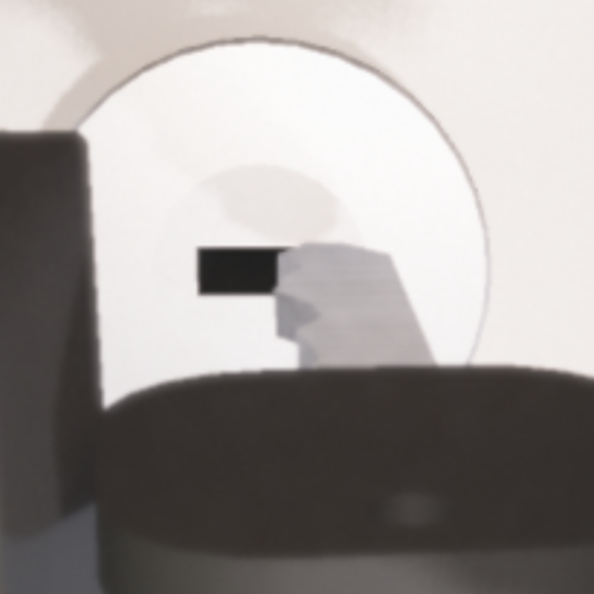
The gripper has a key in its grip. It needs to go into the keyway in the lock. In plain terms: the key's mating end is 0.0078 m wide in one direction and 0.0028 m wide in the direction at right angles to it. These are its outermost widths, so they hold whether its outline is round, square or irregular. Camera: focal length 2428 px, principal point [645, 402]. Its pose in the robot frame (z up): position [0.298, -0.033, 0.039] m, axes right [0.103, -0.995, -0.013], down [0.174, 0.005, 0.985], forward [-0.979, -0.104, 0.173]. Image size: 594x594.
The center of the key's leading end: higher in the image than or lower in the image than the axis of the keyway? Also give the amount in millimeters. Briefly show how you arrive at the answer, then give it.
Tip at [323, 263], keyway at [261, 271]
Gap along the axis ≈ 4.0 mm
Pushed straight in, it lands at [325, 256]
Its miss has a component of 13.8 px up in the image
Scale that way ≈ 15.39 px/mm
Offset = 13.8 / 15.39 = 0.9 mm
Answer: Higher, 0.9 mm
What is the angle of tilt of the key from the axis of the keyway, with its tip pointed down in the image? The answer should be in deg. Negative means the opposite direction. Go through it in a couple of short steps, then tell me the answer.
Tip at [323, 263]
50 mm back along its center line: [412, 545]
If it were straight, that would be at [292, 400]
The difference has a component of 150.8 px down in the image
At about 22.57 px/mm, that's 150.8 / 22.57 = 6.7 mm
Its tail end leans asin(6.7 / 50) = 8° that way, so its tip points up in the image
Answer: -8
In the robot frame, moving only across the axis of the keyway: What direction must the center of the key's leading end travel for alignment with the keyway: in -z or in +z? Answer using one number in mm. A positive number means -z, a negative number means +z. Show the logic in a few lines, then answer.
Move right ≈ -4.1 mm, along [0.00, -1.00, -0.01]
Move down in the image ≈ 0.9 mm, along [0.00, -0.01, 1.00]
z: -4.1 × -0.01 + 0.9 × 1.0 = 0.9 mm
Answer: -0.9
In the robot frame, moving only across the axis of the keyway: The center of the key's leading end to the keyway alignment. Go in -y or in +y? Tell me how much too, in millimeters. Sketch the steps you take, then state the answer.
Move right ≈ -4.1 mm, along [0.00, -1.00, -0.01]
Move down in the image ≈ 0.9 mm, along [0.00, -0.01, 1.00]
y: -4.1 × -1.0 + 0.9 × -0.01 = 4.1 mm
Answer: +y, 4.1 mm
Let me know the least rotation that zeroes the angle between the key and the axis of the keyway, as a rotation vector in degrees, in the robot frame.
[0, 8, 6]
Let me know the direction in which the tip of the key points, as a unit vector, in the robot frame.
[-0.99, 0.10, -0.13]
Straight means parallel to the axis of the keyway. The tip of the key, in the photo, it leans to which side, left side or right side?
left
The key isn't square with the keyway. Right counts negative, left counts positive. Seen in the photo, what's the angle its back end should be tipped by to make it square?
6°
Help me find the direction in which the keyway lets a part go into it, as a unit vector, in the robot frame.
[-1.00, 0.00, 0.00]
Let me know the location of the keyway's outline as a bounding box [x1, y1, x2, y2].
[195, 245, 326, 296]
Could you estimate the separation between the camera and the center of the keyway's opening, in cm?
15.9 cm
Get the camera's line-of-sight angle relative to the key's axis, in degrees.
15 degrees
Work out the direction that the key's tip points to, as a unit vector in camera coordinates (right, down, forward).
[-0.20, -0.30, 0.93]
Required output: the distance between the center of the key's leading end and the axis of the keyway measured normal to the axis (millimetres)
4.2 mm
